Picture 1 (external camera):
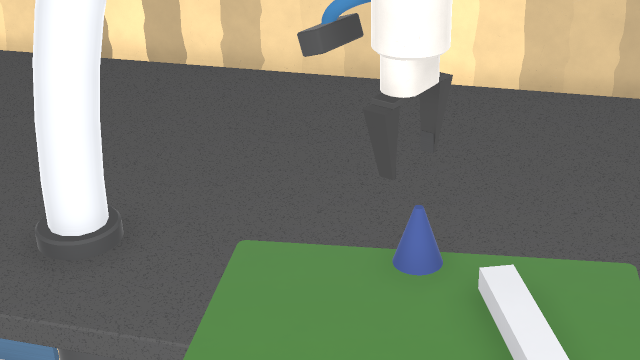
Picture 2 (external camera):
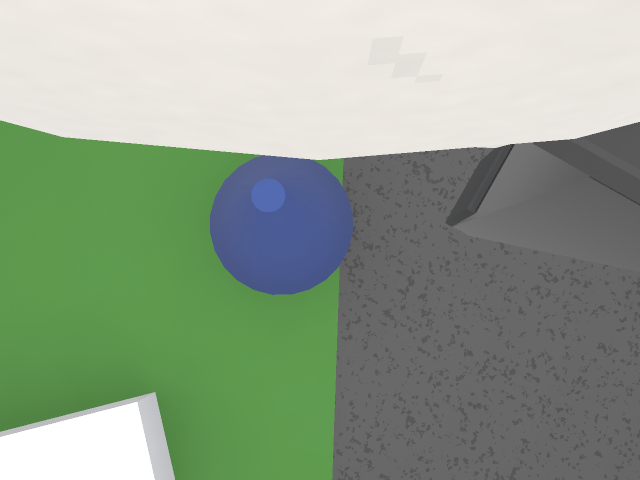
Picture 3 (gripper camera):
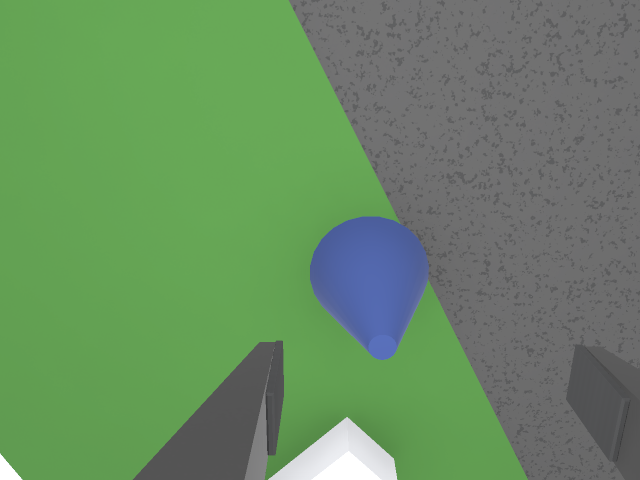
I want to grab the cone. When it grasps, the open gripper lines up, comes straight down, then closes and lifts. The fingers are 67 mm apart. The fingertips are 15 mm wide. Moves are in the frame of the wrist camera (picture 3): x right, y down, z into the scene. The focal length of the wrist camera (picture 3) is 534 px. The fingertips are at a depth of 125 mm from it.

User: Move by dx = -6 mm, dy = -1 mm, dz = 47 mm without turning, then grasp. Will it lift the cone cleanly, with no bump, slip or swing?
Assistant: Yes.
